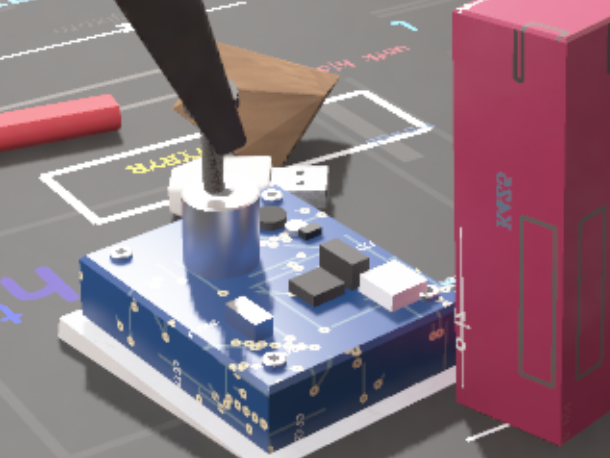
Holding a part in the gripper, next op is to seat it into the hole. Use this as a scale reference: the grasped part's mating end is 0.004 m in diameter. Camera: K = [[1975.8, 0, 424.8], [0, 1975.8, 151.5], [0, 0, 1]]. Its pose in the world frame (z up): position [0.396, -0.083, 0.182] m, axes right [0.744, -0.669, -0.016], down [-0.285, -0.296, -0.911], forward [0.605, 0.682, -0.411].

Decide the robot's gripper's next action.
Tilt the part's rear end 14° farther from the camera, pivoting on its tip. Move the part 1.2 mm right and 1.8 mm farther from the camera. Then push it straight in.

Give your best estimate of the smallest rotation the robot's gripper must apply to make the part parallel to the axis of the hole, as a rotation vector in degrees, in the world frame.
[-11, 9, 1]

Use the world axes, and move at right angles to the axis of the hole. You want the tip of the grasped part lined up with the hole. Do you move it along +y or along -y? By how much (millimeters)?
0.8 mm +y

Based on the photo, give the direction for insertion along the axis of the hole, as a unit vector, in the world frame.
[0.00, 0.07, -1.00]

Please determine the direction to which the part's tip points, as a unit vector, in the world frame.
[0.15, 0.26, -0.95]

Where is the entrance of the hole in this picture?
(220, 190)

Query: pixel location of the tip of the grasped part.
(213, 187)

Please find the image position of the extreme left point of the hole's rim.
(208, 190)

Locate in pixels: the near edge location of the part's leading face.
(213, 194)

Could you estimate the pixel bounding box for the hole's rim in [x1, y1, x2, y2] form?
[208, 184, 232, 196]

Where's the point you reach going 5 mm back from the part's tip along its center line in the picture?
(213, 166)

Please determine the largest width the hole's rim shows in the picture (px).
24

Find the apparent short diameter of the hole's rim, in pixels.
11

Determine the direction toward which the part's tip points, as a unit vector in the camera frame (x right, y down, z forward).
[-0.05, 0.75, 0.66]

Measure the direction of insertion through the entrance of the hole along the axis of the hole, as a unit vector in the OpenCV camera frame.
[-0.03, 0.89, 0.46]

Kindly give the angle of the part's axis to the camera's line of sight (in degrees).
47

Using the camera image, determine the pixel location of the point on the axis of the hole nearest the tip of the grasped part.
(220, 182)
